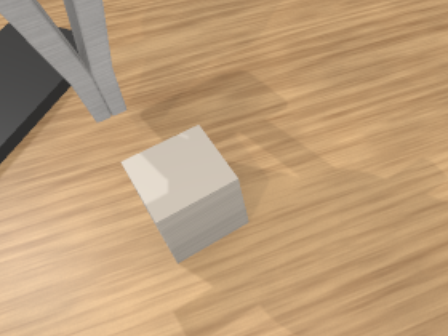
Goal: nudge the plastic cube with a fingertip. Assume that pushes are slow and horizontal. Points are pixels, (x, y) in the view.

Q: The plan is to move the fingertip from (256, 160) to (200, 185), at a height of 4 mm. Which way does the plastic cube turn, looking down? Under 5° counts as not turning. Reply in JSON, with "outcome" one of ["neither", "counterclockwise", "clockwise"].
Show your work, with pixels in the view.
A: In the view, it goes mostly left.
The center of mass is at (188, 193). Projected to the push's height, it's at (195, 210).
The push's line passes above the center of mass.
Pushing left, above the center of mass, turns it counterclockwise.
Answer: {"outcome": "counterclockwise"}
